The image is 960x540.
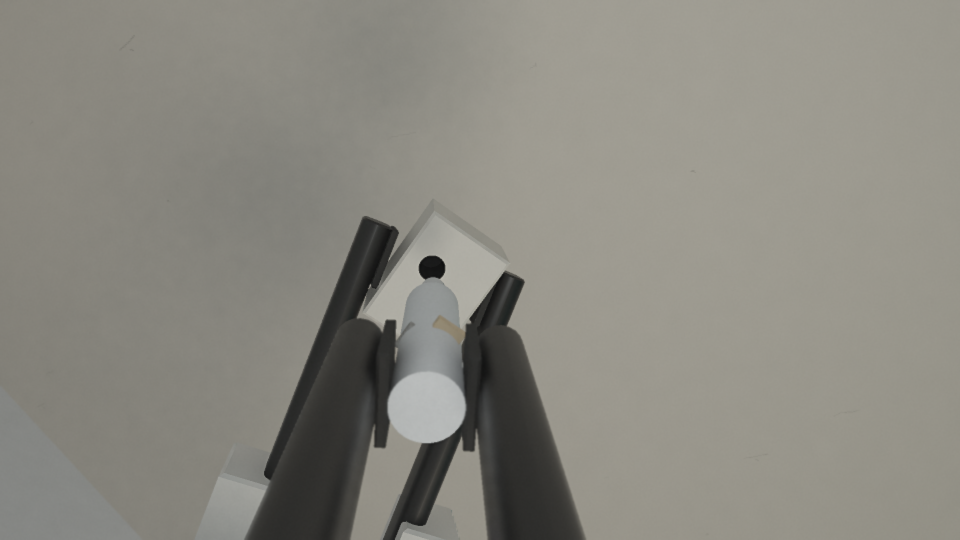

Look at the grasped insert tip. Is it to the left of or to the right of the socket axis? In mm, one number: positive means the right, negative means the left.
0
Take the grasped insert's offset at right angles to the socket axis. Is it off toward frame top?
No
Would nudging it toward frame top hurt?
No
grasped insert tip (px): [433, 289]
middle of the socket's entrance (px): [432, 268]
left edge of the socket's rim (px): [418, 268]
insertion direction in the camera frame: [-0.08, -0.26, 0.96]
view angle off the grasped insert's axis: 16°
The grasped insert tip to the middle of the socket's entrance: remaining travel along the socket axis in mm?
Unclear when looking along the axis: roughly 0 to 18 mm. A side view would help.
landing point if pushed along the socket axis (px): [432, 276]
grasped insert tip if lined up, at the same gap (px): [433, 281]
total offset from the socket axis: 2 mm
